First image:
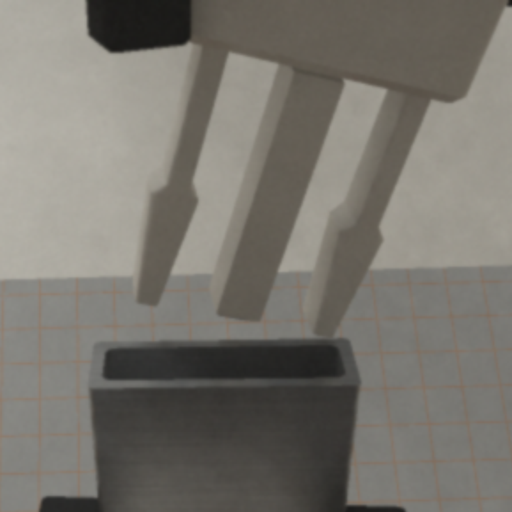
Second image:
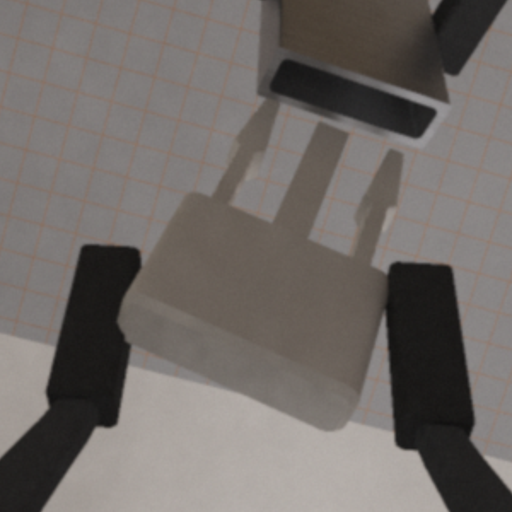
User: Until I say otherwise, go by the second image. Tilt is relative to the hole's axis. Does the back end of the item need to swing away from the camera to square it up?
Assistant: Yes
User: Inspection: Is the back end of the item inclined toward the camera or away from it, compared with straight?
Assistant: The back end is inclined 7° toward the camera.
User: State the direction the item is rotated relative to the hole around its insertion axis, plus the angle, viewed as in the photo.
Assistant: counterclockwise, 6°
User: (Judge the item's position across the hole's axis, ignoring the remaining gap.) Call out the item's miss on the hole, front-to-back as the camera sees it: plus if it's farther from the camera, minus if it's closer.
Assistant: +5 mm
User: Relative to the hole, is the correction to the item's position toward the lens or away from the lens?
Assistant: Toward the lens
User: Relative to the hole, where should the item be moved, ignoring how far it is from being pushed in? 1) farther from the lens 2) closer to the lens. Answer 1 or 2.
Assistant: 2
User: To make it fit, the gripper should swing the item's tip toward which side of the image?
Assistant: Left
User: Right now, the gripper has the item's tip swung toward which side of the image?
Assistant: Right
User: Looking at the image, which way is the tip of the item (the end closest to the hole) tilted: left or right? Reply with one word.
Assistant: right
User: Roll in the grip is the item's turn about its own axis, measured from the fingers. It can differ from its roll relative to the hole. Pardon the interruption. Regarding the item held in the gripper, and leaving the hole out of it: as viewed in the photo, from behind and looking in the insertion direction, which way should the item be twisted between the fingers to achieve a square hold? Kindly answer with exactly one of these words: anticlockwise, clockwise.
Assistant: anticlockwise
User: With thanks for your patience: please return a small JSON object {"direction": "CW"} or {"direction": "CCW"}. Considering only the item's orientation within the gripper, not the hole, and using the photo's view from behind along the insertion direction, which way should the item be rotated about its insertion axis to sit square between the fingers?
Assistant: {"direction": "CCW"}
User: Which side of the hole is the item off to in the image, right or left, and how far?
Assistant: Left, 4 mm
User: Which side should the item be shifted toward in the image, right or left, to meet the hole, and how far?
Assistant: Right, 4 mm
